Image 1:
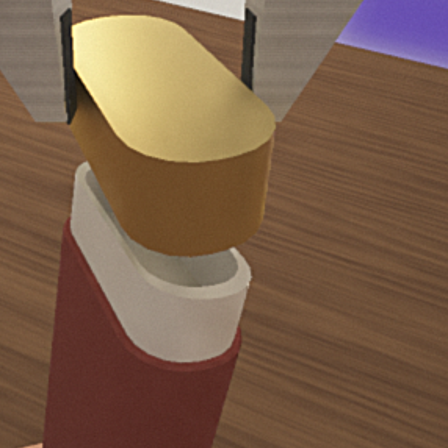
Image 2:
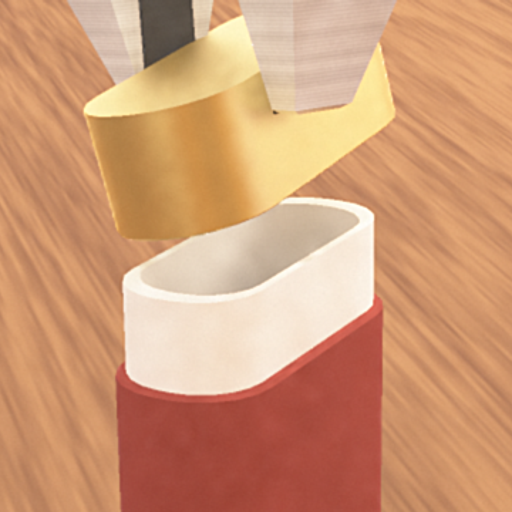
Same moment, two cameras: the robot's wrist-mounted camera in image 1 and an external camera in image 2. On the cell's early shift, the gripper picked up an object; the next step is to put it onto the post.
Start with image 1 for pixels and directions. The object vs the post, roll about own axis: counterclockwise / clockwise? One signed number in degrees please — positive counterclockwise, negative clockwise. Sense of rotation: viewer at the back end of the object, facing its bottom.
-2
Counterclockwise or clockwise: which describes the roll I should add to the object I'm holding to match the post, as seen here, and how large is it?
Counterclockwise, 2°.
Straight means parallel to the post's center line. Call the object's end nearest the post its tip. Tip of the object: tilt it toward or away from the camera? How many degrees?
Toward, 10°
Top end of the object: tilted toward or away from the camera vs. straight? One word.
toward
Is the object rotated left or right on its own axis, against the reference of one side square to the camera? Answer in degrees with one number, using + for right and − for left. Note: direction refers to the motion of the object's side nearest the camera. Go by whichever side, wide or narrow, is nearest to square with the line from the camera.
21
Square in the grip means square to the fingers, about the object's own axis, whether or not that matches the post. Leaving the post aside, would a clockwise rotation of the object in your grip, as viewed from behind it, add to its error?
No
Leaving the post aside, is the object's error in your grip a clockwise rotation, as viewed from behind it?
No
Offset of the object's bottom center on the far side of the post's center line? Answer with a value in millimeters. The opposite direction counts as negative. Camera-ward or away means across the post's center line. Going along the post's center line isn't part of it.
2.9
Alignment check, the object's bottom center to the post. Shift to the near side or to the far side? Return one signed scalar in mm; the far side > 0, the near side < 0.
-2.9
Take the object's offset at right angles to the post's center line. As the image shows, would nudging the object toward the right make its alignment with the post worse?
No
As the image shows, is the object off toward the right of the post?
No
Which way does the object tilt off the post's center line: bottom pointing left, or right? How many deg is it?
right, 8 degrees
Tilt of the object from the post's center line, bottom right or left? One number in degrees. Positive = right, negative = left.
8
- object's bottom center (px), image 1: (155, 159)
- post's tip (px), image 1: (154, 215)
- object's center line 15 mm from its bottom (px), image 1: (155, 94)
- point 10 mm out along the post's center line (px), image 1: (161, 173)
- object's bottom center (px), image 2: (261, 170)
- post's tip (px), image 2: (253, 246)
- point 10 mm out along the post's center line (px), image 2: (252, 185)
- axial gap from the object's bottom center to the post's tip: 11.6 mm
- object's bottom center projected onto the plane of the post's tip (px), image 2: (262, 240)
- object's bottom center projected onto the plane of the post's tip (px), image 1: (147, 207)
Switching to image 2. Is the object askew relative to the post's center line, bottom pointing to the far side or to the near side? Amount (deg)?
near side, 1 degree
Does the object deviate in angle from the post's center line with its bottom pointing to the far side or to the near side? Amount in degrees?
near side, 1 degree
